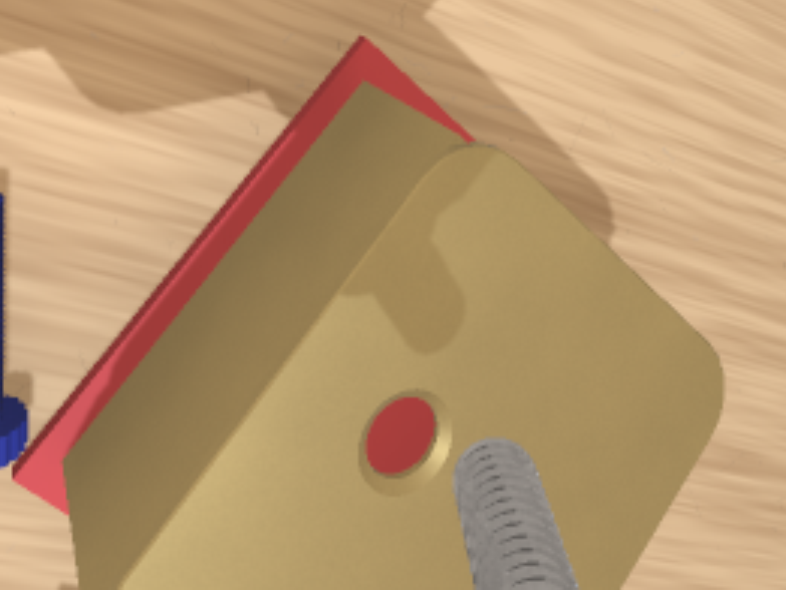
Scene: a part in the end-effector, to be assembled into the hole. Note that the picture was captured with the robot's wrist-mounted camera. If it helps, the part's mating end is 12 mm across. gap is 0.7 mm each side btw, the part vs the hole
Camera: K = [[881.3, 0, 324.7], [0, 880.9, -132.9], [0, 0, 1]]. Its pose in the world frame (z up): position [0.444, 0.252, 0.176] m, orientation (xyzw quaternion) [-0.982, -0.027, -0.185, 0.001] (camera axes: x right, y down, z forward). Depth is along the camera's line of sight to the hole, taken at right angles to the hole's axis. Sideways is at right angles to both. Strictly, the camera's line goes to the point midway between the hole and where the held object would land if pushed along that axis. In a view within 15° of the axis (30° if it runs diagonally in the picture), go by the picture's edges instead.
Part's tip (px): (494, 477)
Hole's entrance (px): (406, 442)
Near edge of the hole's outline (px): (384, 415)
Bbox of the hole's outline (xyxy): [369, 401, 441, 483]
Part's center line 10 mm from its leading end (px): (510, 533)
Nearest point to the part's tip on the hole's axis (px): (494, 563)
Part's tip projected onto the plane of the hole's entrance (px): (406, 371)

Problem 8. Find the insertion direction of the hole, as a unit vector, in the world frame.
[0.00, 0.00, -1.00]

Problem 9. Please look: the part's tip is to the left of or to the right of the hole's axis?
Right

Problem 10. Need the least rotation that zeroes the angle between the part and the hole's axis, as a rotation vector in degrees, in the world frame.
[-1, 21, 0]

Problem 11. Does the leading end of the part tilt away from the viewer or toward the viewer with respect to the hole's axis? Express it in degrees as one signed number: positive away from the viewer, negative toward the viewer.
+13

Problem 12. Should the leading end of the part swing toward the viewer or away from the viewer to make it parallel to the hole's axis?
Toward

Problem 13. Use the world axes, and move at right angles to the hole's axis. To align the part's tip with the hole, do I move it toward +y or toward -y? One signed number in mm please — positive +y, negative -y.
-11.8

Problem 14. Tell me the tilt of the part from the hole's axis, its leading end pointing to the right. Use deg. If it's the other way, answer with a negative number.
+17

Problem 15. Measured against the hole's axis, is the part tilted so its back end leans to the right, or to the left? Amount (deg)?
17° left

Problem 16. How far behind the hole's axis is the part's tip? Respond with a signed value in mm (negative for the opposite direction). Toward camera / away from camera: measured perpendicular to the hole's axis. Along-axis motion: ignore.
-9.6

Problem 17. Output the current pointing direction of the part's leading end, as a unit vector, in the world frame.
[0.36, 0.01, -0.93]
